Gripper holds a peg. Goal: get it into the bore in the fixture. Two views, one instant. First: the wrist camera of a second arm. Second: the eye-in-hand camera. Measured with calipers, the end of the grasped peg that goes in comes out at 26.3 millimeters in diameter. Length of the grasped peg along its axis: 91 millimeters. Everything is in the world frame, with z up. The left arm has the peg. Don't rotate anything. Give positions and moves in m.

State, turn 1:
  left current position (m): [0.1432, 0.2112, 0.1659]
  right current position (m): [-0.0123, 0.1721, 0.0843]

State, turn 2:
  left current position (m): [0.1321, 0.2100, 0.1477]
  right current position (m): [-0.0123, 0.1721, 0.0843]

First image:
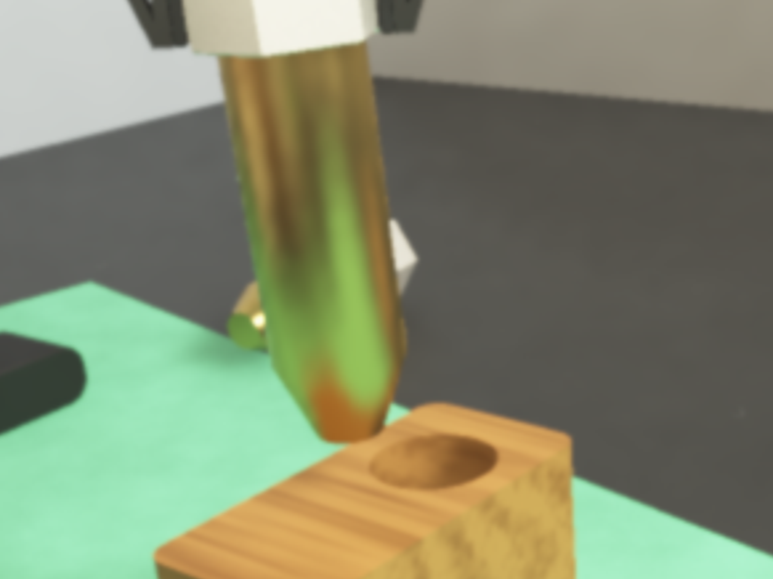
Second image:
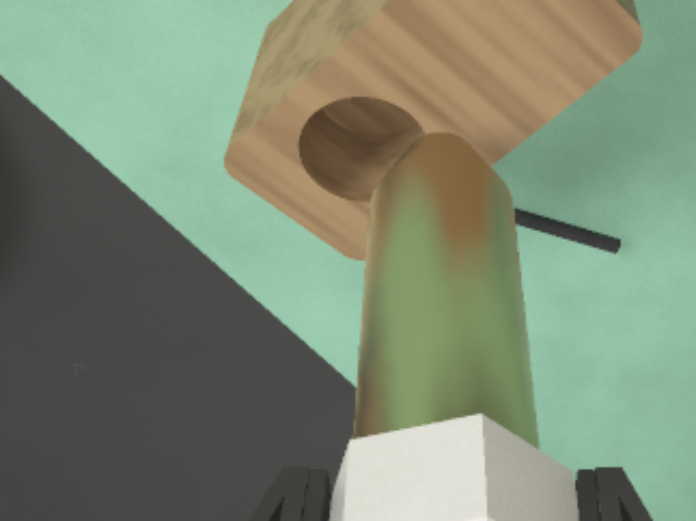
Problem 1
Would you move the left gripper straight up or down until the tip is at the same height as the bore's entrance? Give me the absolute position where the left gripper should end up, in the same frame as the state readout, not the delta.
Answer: [0.1321, 0.2100, 0.1359]

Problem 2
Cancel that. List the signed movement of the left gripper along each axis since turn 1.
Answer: [-0.0111, -0.0012, -0.0182]

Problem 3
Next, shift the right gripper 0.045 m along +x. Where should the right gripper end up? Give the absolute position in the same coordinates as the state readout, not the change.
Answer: [0.0327, 0.1721, 0.0843]
